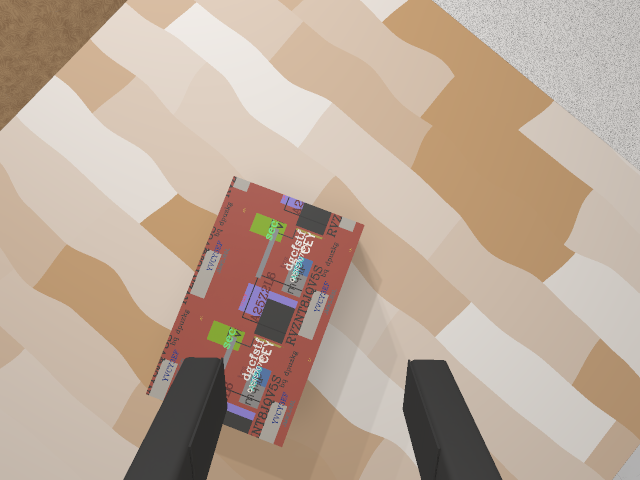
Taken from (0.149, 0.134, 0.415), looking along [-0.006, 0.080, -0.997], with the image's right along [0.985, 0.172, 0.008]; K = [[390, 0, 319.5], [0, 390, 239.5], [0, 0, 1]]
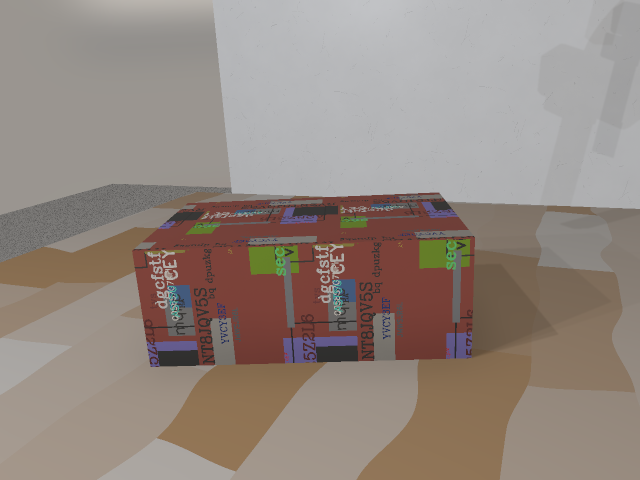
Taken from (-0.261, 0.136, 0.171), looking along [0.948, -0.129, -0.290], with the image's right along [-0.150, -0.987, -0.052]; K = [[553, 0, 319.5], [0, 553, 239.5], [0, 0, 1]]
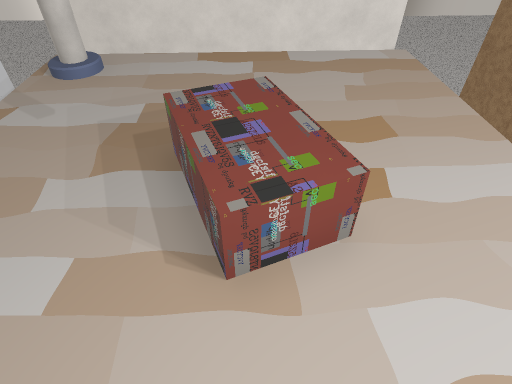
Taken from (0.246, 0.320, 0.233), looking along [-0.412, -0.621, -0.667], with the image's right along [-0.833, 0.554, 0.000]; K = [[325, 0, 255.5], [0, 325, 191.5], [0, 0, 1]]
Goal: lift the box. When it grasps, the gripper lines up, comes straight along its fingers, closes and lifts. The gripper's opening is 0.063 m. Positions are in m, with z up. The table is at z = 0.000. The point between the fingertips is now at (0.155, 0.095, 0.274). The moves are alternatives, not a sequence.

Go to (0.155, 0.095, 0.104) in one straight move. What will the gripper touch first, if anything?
Nothing

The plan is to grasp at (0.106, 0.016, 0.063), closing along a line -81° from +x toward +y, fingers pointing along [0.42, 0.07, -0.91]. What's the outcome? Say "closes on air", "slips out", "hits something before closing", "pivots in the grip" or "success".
hits something before closing
